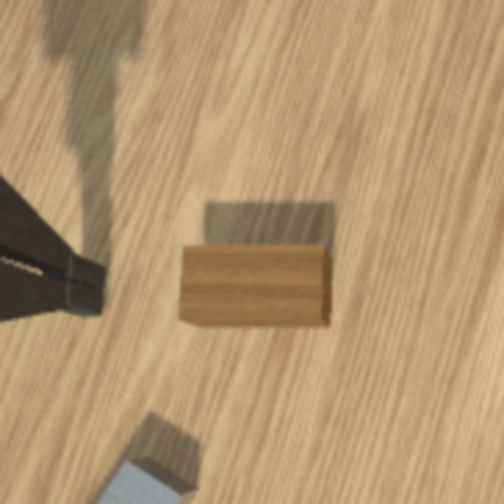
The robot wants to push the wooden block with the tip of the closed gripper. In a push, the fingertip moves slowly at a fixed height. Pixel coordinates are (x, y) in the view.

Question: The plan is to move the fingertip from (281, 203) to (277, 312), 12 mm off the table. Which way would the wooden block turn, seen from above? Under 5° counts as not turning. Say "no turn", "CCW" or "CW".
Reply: CW
